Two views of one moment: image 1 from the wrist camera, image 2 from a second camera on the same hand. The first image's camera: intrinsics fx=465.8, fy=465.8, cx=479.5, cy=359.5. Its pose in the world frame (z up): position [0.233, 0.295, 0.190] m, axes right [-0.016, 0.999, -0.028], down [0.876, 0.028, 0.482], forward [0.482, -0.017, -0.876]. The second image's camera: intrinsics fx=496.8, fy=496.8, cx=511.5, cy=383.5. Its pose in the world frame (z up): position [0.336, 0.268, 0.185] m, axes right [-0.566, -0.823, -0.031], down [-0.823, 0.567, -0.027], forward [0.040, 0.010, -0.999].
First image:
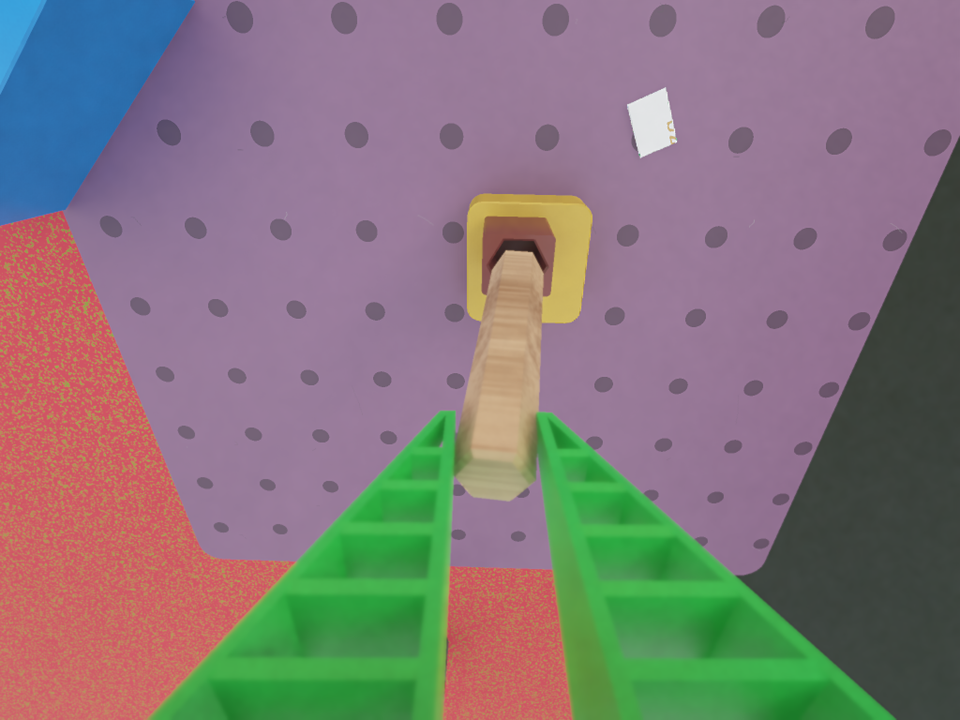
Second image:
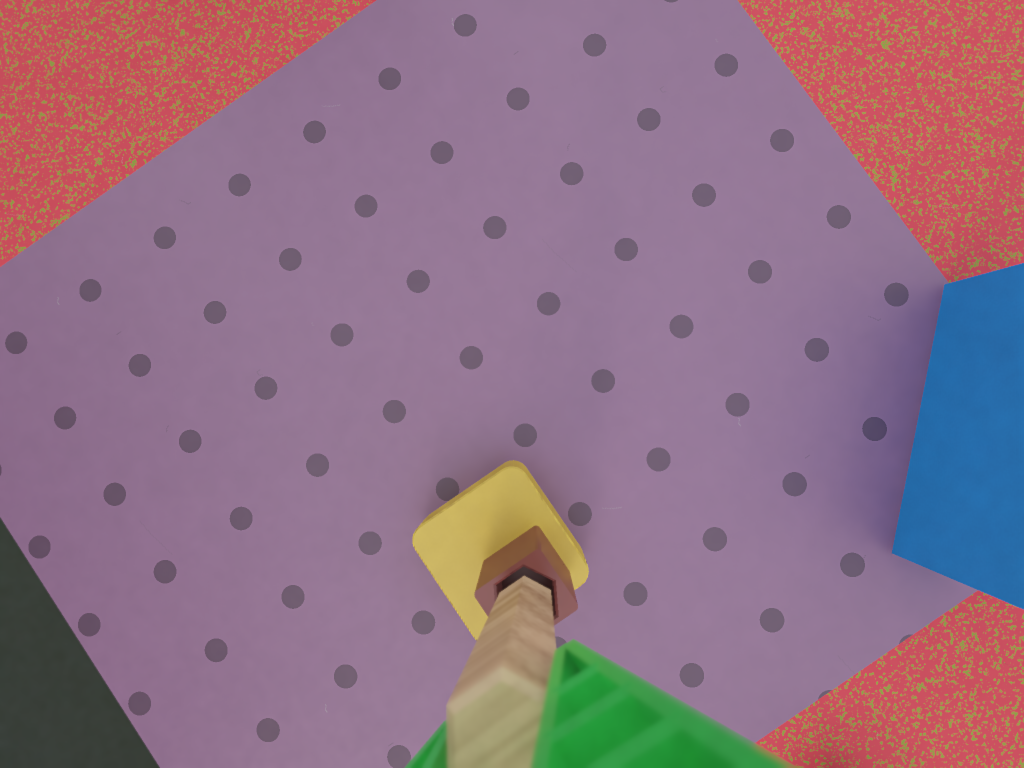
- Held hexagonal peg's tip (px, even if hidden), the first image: (517,270)
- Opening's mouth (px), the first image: (517,266)
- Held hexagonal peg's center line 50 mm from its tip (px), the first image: (506,360)
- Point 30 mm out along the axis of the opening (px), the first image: (521,296)
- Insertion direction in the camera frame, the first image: [0.03, -0.48, 0.88]
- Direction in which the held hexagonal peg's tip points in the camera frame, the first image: [0.12, -0.63, 0.77]
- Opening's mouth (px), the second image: (526,600)
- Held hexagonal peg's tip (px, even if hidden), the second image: (526,606)
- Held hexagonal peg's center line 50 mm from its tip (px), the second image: (518,655)
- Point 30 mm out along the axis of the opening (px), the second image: (525,649)
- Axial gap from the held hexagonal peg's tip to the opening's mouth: 4.5 mm
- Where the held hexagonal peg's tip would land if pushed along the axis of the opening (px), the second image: (526,600)
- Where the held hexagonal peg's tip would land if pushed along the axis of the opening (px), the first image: (517,266)
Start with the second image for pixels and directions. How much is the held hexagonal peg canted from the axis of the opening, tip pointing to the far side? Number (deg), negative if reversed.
11.8
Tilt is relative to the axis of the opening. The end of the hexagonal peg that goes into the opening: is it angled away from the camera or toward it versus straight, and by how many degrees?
Away from the camera, 11.8°
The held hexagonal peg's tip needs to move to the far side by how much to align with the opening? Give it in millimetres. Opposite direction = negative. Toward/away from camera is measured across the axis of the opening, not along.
0.0
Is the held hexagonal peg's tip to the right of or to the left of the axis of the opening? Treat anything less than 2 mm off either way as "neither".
neither
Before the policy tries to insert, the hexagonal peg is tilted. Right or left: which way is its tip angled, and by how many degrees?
Right, 1.8 degrees
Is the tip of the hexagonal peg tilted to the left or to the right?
The tip is tilted to the right.
